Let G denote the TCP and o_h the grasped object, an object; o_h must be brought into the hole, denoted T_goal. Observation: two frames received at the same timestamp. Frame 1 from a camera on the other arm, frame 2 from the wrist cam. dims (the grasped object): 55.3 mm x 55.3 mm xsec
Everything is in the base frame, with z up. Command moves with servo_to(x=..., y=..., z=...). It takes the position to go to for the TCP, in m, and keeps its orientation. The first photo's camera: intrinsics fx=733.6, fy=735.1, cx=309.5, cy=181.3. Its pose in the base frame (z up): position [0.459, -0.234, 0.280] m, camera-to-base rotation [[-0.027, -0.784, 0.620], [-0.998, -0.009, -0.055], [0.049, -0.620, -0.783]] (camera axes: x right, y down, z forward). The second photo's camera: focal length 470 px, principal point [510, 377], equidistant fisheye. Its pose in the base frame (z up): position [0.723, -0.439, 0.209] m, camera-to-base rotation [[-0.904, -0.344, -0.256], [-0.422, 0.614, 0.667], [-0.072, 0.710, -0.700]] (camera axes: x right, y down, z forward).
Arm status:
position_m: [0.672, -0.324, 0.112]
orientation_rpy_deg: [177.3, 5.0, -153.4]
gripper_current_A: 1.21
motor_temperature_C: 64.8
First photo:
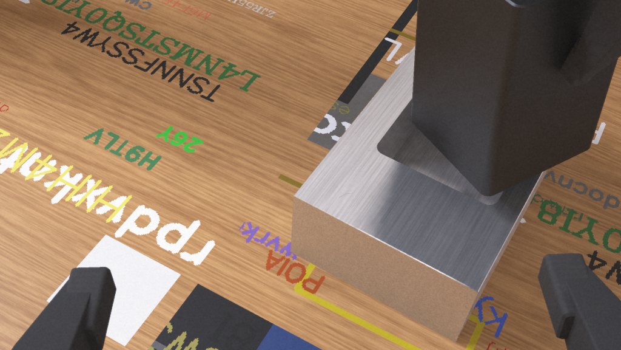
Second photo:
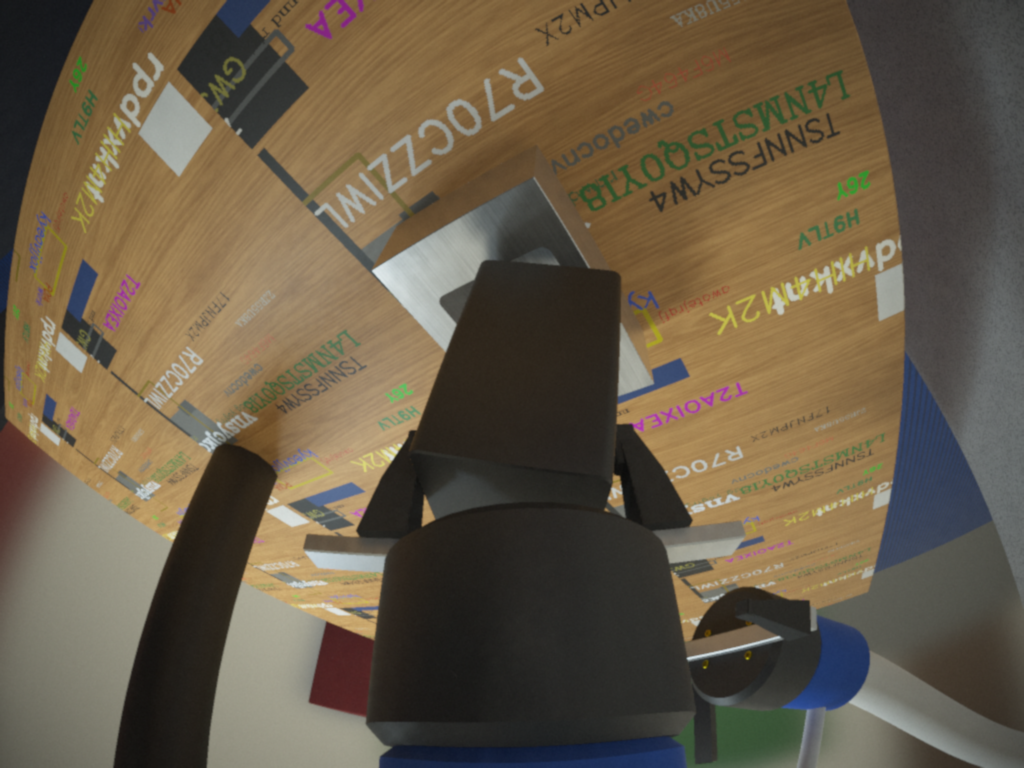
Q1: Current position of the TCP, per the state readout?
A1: [0.672, -0.324, 0.112]
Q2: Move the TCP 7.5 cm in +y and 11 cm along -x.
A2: servo_to(x=0.562, y=-0.249, z=0.112)
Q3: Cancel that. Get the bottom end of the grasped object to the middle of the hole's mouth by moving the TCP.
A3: servo_to(x=0.679, y=-0.311, z=0.102)
